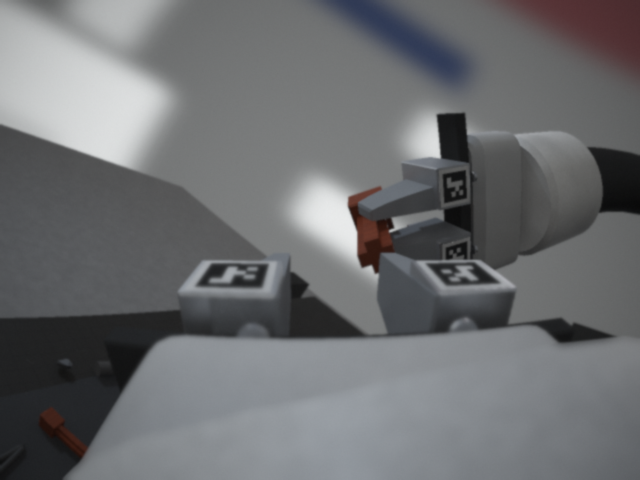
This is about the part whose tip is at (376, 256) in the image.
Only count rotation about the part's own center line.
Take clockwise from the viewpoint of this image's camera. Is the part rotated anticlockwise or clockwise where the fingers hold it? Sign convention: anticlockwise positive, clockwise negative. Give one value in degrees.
12

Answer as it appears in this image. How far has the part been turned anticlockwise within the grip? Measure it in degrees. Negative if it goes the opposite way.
12
